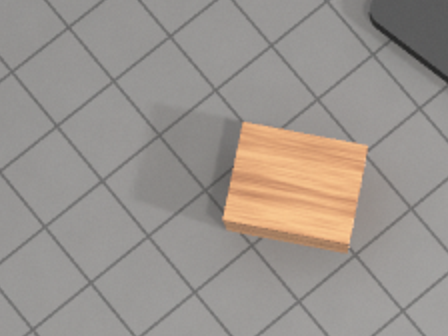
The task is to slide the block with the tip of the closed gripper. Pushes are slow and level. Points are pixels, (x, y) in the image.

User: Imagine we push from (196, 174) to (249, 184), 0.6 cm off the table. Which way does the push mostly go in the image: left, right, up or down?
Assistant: right

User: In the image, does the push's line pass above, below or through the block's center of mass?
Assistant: Through it

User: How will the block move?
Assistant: It slides along with almost no turn.
